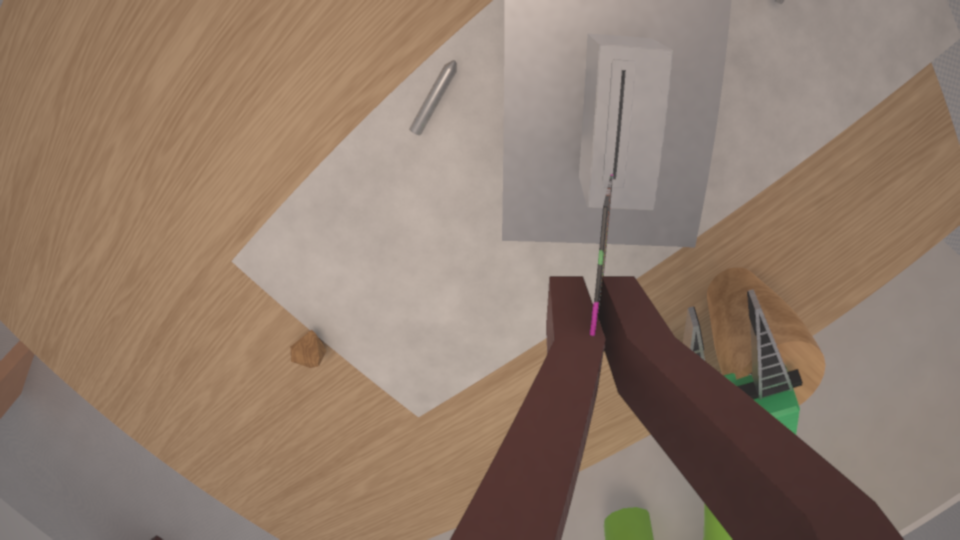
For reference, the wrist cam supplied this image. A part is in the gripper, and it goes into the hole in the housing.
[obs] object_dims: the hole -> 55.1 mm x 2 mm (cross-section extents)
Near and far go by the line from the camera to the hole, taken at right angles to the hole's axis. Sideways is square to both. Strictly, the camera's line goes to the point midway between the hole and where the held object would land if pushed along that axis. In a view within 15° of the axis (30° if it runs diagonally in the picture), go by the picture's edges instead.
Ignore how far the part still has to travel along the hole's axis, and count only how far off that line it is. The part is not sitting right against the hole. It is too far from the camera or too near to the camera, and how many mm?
Too far from the camera, by 10.6 mm.

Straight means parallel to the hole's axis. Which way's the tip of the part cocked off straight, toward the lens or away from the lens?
Away

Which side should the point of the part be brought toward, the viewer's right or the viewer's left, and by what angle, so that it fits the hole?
The viewer's left, 2°

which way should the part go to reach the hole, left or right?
right

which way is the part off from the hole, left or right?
left
